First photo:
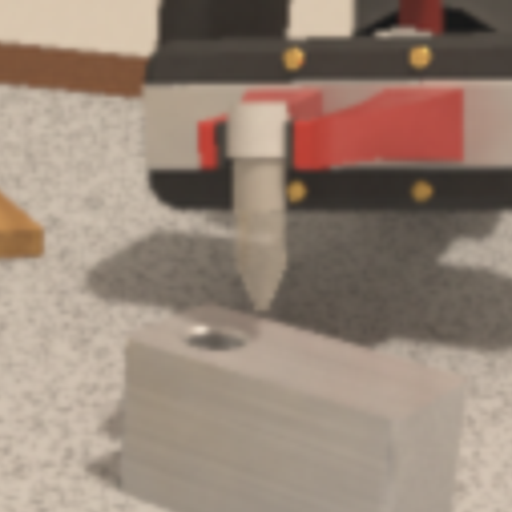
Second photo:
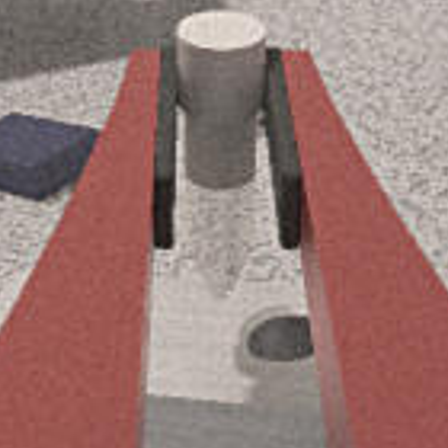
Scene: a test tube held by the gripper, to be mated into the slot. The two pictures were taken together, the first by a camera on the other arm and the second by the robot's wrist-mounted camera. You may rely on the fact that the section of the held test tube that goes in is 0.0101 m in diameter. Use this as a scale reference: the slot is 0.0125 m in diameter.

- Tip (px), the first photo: (261, 308)
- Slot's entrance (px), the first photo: (214, 337)
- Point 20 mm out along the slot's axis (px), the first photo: (220, 245)
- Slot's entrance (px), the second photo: (288, 331)
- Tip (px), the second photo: (219, 295)
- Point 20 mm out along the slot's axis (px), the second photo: (271, 202)
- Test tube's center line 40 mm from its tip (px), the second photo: (221, 44)
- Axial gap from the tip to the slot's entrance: 0.74 cm
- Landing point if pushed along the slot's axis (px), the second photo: (225, 343)
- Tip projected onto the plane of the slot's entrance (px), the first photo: (259, 342)
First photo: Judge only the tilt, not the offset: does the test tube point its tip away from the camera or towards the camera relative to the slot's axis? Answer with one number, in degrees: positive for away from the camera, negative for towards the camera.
-10
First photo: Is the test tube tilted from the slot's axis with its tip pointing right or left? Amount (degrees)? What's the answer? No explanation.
Right, 5°
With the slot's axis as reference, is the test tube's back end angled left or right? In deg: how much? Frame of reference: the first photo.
Left, 5°
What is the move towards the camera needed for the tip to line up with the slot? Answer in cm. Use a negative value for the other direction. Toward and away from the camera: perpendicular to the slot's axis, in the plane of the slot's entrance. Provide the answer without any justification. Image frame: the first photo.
-0.13
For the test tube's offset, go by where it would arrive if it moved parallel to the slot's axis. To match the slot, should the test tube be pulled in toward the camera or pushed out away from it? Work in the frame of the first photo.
Pushed out
